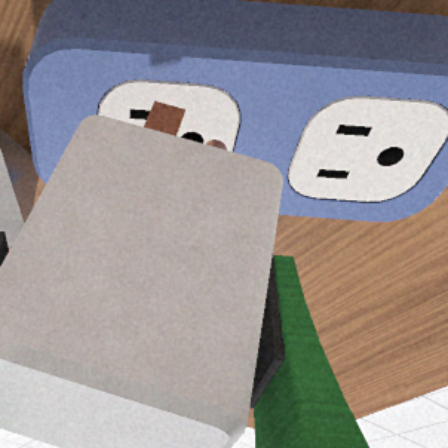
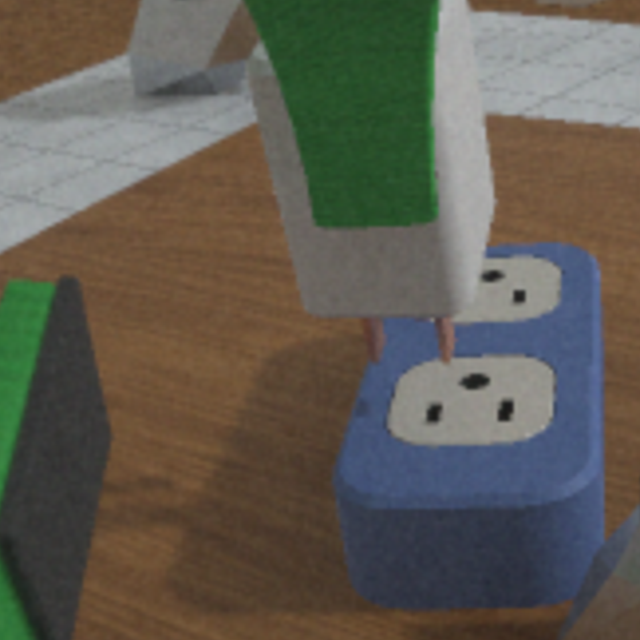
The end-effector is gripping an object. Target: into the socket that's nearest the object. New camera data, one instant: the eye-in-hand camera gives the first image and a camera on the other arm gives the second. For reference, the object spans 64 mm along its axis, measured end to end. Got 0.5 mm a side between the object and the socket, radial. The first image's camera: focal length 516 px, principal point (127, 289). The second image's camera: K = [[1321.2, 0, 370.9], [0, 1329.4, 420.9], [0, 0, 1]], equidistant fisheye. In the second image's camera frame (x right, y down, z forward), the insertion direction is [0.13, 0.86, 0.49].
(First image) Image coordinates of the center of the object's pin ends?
(188, 140)
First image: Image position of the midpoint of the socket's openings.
(166, 140)
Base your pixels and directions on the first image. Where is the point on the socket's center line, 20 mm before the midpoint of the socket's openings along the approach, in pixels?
(164, 201)
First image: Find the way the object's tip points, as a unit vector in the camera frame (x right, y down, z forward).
[0.27, -0.77, 0.58]
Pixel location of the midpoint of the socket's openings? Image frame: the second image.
(472, 397)
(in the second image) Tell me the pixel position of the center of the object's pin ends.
(418, 334)
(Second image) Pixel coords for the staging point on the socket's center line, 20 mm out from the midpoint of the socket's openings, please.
(461, 295)
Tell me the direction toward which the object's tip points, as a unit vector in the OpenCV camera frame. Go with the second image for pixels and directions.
[0.17, 0.74, 0.66]
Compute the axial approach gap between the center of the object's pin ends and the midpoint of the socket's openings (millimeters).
11.0 mm
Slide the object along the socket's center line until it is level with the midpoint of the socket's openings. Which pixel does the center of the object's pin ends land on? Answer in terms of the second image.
(425, 388)
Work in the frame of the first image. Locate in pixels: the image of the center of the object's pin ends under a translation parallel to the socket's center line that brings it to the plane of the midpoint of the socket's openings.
(187, 108)
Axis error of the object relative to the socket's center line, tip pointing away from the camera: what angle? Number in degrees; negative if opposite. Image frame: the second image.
12
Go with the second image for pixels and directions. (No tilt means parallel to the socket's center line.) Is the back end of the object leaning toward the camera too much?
Yes
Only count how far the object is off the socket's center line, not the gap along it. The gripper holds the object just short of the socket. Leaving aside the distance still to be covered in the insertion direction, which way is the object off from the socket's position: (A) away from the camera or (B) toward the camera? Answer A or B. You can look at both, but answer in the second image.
A
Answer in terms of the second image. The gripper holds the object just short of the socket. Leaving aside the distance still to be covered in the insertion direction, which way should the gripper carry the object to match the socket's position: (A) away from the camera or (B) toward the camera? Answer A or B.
B
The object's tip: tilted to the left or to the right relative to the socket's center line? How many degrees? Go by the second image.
right, 2 degrees
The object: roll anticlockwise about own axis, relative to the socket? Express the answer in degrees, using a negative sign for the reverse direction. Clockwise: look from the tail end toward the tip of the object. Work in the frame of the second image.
-5
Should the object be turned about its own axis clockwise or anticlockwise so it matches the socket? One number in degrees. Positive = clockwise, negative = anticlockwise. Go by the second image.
-5
